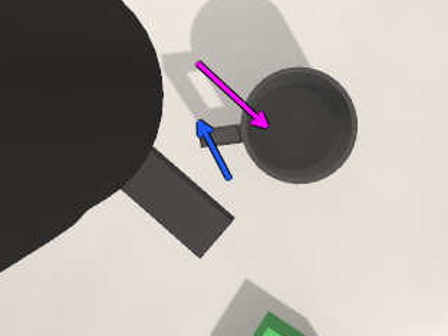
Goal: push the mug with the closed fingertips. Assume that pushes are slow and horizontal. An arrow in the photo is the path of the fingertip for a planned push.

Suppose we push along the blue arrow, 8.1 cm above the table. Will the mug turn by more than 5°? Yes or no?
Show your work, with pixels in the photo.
The push goes from (228, 178) to (200, 122).
In the photo, it goes mostly up.
The center of mass is at (286, 128).
The push's line passes left of the center of mass.
Pushing up, left of the center of mass, turns it clockwise.
Answer: Yes
